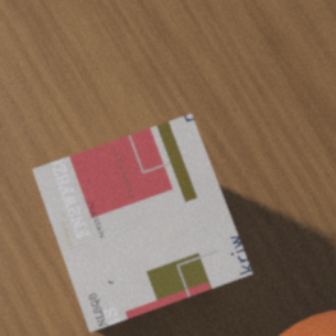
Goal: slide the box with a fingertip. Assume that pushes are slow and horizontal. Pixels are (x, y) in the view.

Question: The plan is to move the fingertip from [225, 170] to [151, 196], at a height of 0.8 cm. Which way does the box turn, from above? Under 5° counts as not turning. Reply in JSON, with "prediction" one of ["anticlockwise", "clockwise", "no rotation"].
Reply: {"prediction": "anticlockwise"}
